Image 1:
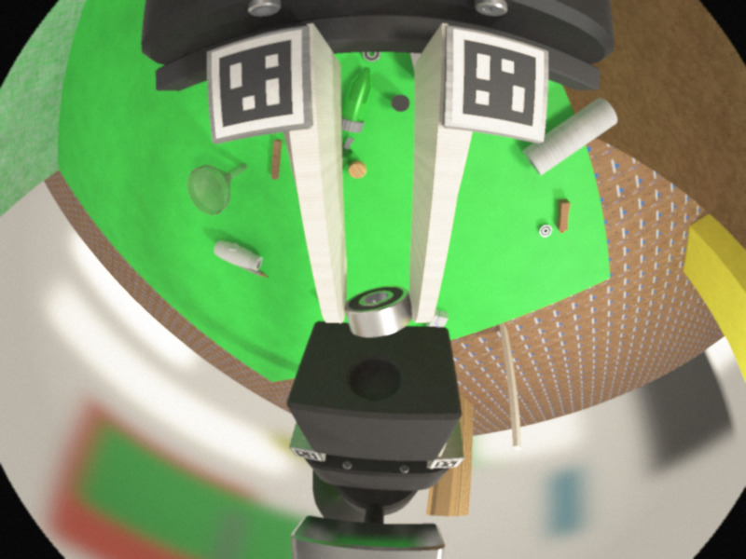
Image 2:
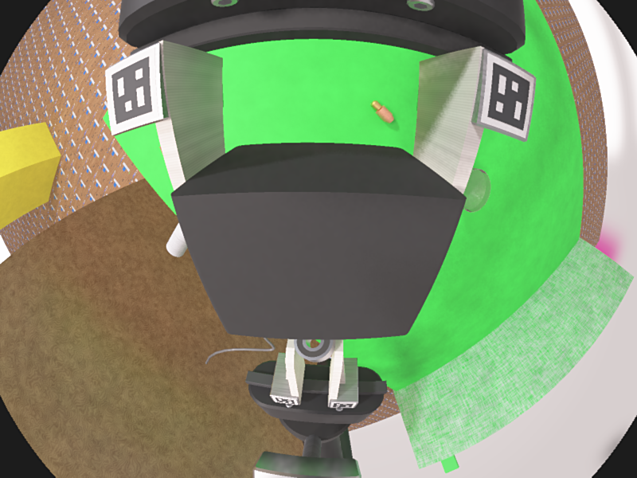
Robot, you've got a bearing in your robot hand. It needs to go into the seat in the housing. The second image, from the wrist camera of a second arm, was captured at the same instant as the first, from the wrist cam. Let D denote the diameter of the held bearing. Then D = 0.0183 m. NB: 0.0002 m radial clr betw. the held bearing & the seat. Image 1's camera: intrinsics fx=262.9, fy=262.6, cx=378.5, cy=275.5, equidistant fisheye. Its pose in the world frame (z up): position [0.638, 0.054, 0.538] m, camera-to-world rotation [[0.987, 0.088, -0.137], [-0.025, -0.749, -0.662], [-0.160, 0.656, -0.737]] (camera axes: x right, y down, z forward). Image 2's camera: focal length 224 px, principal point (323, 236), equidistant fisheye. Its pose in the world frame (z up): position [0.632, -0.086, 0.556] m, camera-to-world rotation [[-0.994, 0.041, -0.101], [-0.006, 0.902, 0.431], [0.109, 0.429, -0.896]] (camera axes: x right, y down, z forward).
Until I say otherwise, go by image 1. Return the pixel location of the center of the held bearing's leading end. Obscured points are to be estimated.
(381, 320)
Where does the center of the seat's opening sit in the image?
(375, 377)
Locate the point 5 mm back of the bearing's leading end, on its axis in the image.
(377, 304)
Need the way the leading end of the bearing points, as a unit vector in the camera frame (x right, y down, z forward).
[0.23, 0.93, 0.27]
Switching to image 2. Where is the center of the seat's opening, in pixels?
(317, 302)
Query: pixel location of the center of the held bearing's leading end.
(313, 340)
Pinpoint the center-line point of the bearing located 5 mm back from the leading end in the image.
(315, 343)
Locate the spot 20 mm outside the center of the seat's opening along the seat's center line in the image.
(317, 331)
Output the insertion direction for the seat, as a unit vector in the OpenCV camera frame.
[0.02, -0.83, -0.56]
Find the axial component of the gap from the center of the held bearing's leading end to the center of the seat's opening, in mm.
28.0 mm
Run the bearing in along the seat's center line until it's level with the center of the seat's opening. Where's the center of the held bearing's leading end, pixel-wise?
(312, 302)
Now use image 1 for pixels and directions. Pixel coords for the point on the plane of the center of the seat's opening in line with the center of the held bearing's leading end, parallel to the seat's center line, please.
(381, 377)
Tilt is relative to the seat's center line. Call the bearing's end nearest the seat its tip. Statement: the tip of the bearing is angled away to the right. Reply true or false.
true
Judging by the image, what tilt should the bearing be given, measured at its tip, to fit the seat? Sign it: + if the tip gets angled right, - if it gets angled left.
-13°
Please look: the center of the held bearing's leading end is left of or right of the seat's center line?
right
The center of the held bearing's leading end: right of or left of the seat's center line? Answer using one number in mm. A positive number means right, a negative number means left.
2.0
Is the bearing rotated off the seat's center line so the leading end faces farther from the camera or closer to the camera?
closer
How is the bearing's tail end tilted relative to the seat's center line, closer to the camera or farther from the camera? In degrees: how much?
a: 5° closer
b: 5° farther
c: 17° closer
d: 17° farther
d
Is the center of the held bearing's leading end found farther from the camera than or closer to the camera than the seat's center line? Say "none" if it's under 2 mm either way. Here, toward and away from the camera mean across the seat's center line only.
none
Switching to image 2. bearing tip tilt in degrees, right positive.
-15
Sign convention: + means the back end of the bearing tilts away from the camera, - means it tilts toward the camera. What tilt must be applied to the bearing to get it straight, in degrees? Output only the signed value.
-15
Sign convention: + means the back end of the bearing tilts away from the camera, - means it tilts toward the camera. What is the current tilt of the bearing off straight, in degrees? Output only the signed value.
+15
